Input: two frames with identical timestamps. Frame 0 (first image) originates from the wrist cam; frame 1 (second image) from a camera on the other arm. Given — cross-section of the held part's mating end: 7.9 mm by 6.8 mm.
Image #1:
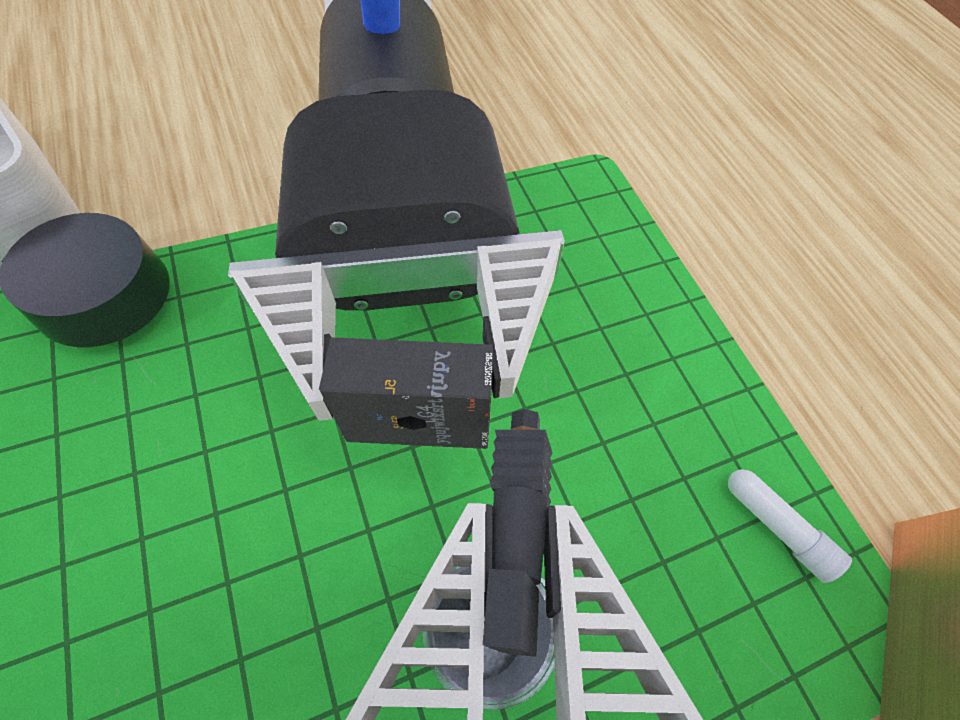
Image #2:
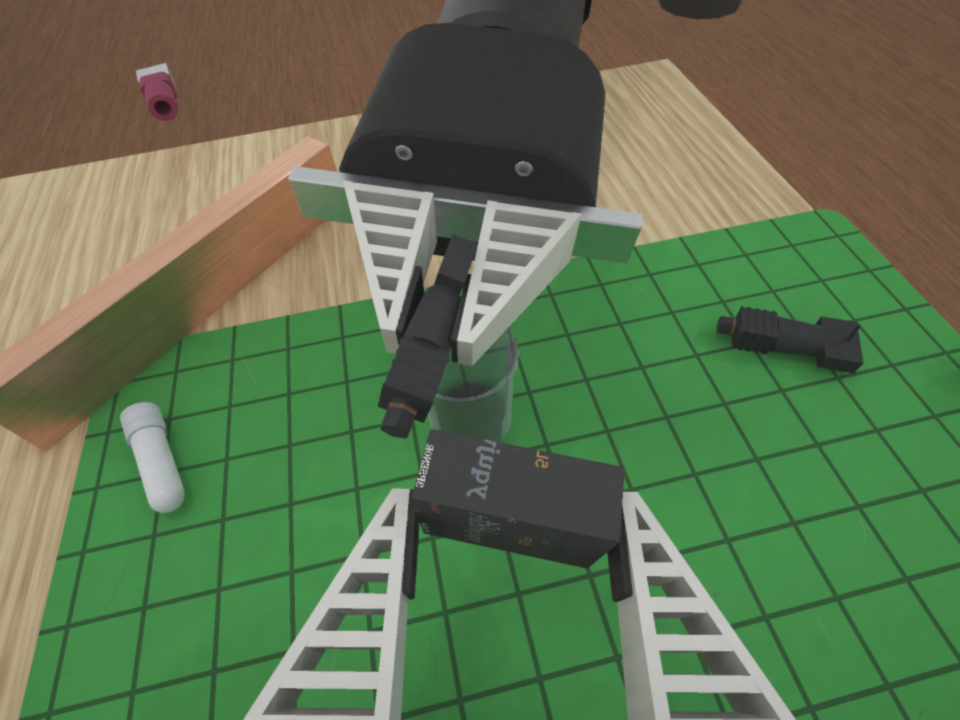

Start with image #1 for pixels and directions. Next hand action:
Tilt the held part's back end 3.2 degrees to the right, pivoting on its tip. Roll it 13.9 degrees clockwise, as seen from its back end. Shift the held part 30.4 mm to the left and 10.1 mm away from the viewer. Then push it straight in.
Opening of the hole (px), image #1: [411, 423]
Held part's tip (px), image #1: [526, 415]
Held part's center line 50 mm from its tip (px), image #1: [512, 630]
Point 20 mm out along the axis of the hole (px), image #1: [402, 494]
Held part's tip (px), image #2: [394, 431]
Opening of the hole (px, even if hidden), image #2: [518, 471]
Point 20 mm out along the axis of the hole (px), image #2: [531, 399]
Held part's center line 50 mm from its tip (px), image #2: [453, 273]
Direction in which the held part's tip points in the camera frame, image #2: [-0.25, 0.83, -0.49]
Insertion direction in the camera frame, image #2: [-0.20, 0.84, -0.50]
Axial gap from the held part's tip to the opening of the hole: 0.3 mm
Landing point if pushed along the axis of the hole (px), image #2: [393, 433]
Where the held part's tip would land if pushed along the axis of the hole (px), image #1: [526, 414]
